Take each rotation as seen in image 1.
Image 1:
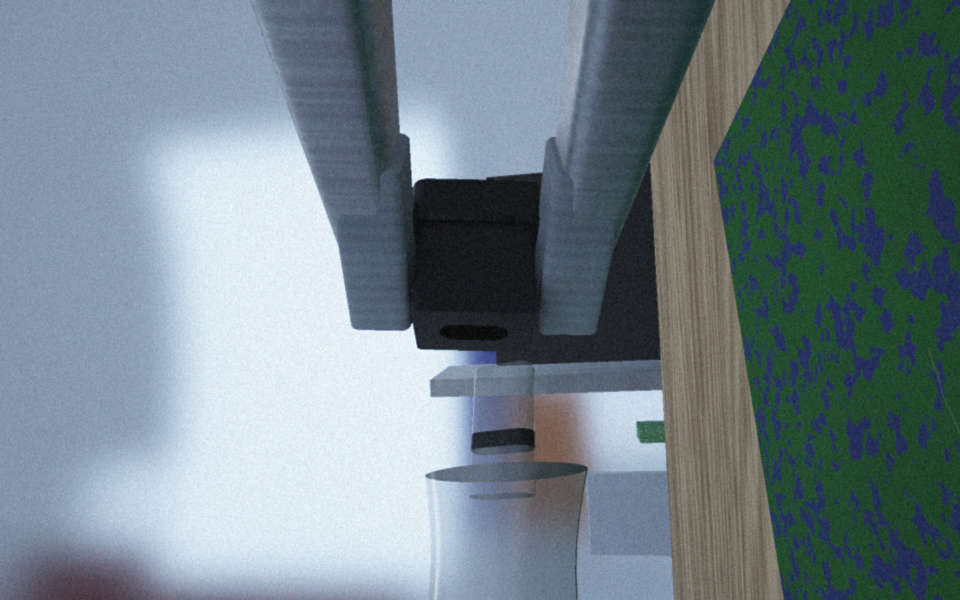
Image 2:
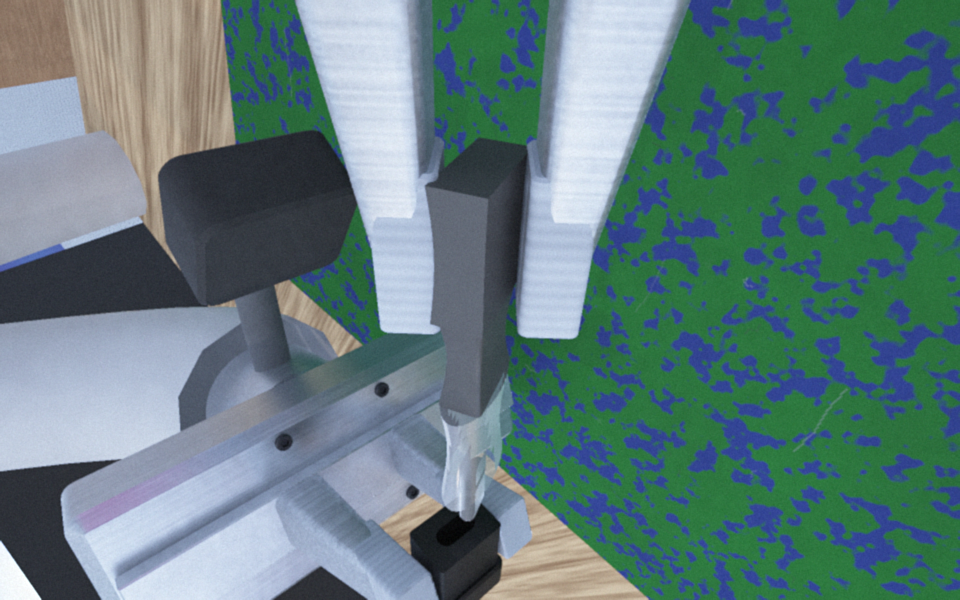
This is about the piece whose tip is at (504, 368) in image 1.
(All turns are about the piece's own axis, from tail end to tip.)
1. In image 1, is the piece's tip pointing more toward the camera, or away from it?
Away
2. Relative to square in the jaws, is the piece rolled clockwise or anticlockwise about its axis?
Clockwise
